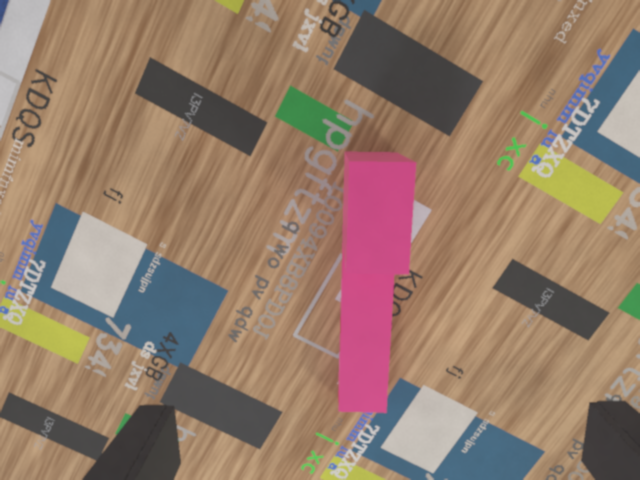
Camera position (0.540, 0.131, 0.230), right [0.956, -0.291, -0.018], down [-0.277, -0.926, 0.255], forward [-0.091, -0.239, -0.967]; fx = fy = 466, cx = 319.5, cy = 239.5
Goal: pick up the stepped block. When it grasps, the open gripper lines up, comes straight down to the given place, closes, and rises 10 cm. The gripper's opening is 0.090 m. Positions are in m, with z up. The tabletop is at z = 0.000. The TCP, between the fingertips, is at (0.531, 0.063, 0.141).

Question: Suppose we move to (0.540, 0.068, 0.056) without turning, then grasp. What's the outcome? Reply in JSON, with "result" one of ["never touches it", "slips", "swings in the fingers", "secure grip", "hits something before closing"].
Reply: {"result": "never touches it"}

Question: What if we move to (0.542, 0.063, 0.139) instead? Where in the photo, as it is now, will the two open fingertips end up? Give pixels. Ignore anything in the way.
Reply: (226, 417) and (629, 414)

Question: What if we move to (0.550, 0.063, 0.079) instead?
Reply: (284, 304) and (544, 300)
